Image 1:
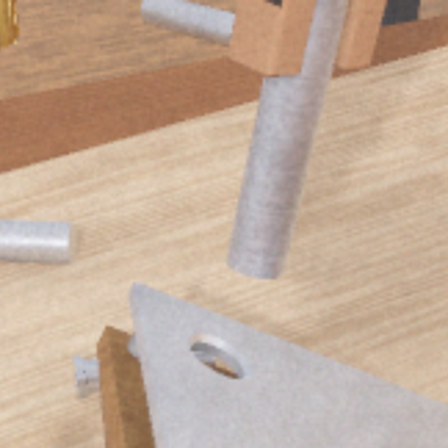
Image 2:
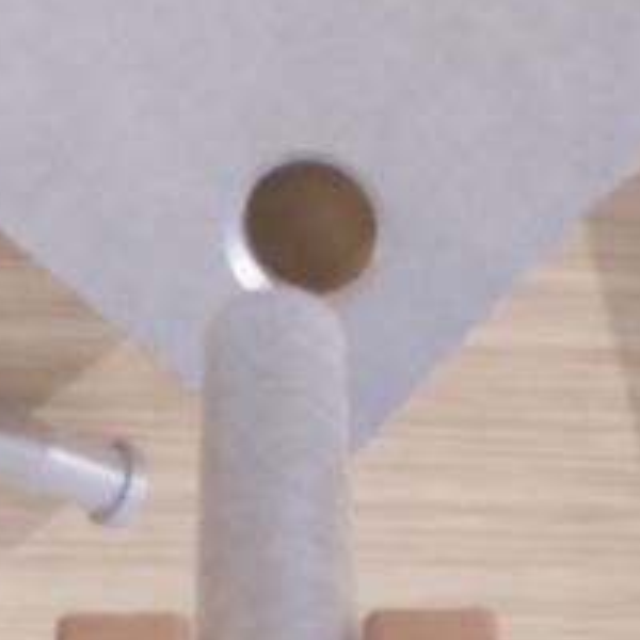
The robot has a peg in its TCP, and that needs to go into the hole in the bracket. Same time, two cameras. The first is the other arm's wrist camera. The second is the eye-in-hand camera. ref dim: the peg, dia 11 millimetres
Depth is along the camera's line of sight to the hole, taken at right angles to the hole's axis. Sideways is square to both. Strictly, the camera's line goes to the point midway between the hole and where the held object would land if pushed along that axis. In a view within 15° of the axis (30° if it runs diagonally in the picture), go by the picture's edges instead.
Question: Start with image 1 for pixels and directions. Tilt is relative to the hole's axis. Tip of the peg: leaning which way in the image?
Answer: Right
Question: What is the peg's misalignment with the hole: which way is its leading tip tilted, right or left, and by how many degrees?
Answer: Right, 16 degrees
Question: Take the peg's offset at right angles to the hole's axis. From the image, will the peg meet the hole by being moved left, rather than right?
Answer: No
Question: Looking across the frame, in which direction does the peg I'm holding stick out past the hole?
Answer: To the left.
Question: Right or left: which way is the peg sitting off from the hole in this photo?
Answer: left
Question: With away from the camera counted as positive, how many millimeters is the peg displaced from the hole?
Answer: 2 mm
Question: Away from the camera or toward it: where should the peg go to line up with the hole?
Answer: Toward it
